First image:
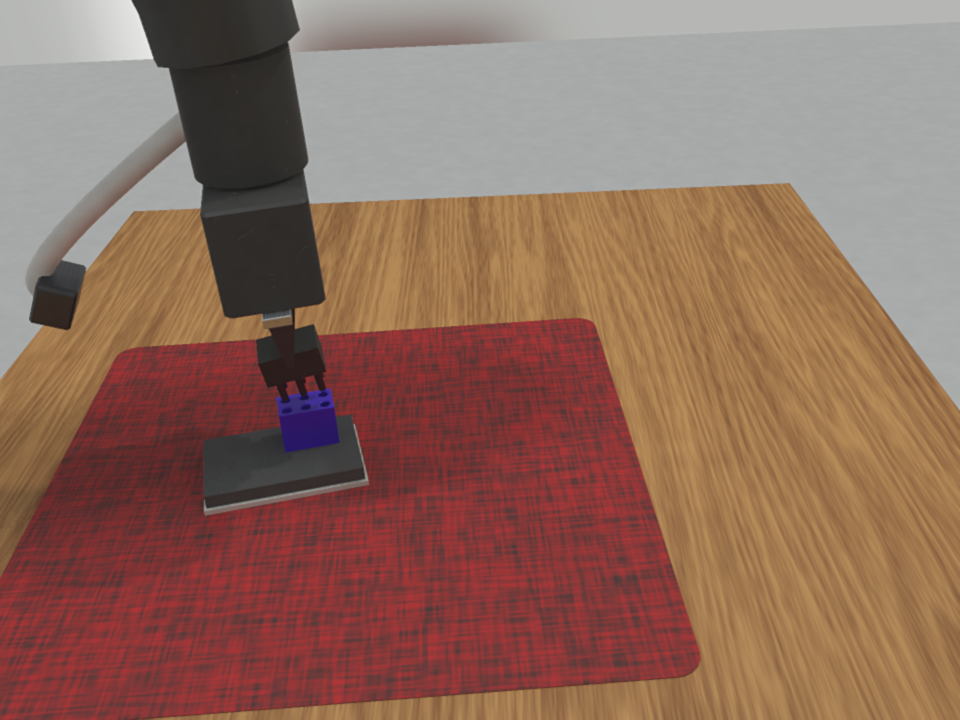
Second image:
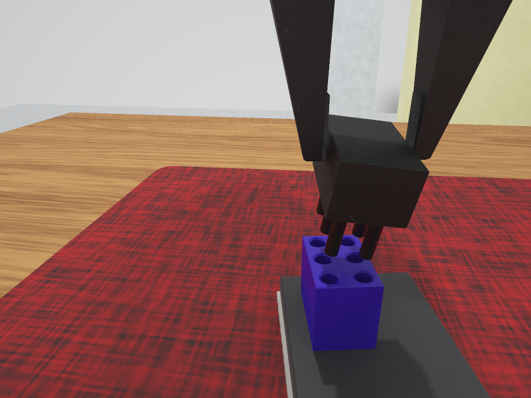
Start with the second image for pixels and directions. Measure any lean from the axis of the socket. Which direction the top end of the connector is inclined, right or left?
It is inclined to the right.
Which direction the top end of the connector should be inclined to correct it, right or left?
It should be inclined to the left.
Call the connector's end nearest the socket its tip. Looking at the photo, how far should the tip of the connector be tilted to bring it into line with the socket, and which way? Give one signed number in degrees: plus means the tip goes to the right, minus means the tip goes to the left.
10°
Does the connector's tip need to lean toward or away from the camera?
It needs to lean toward the camera.
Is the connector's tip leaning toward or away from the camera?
It's leaning away from the camera.
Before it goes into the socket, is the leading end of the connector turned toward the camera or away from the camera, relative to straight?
away
